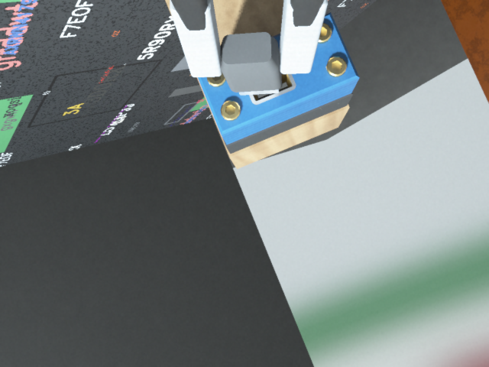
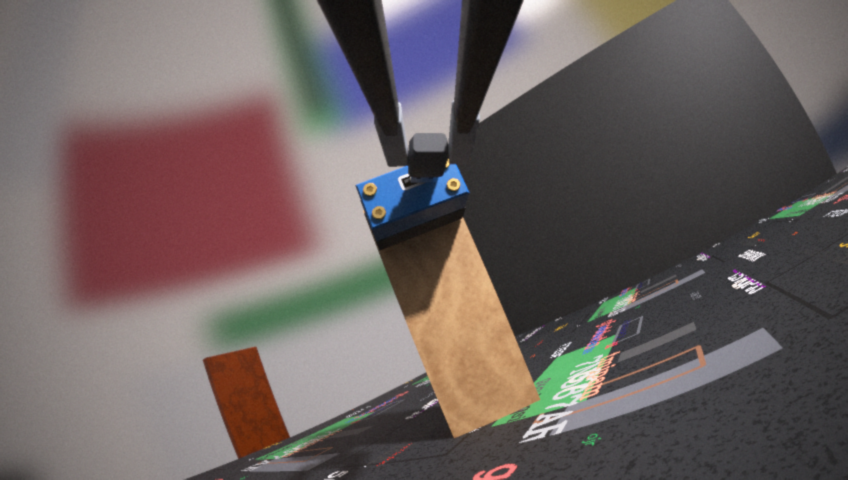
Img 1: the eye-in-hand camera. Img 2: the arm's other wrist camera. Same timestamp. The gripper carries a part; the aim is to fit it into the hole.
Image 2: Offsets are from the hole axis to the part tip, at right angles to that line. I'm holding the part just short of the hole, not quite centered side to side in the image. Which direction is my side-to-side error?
Rightward.
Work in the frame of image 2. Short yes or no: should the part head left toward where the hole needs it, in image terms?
Yes
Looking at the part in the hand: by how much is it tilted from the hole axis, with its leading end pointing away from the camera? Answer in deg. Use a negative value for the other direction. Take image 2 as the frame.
1
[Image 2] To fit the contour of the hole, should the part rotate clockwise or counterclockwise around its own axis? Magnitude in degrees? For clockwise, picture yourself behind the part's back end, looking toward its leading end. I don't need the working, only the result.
counterclockwise, 20°
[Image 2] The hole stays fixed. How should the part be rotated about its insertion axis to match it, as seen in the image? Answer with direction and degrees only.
counterclockwise 20 degrees
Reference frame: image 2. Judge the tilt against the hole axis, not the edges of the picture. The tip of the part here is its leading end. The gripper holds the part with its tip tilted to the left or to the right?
The tip is tilted to the left.
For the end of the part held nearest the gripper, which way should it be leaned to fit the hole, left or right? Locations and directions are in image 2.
left
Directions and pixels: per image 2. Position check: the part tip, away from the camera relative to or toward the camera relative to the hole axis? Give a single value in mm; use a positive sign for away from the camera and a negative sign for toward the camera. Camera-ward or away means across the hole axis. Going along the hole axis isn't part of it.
0.2
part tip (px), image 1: (259, 87)
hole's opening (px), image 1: (271, 86)
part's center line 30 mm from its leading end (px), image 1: (248, 55)
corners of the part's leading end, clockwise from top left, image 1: (239, 81), (278, 78), (279, 93), (239, 95)
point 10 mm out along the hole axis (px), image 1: (270, 78)
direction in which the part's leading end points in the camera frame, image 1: [0.11, 0.11, 0.99]
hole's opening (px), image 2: (415, 178)
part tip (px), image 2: (423, 178)
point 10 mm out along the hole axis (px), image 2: (415, 169)
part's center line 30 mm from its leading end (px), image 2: (429, 148)
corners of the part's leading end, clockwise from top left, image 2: (410, 173), (437, 173), (437, 182), (410, 182)
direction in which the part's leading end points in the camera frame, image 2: [-0.07, 0.22, 0.97]
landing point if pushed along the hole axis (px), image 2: (423, 178)
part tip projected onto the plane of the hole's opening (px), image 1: (259, 87)
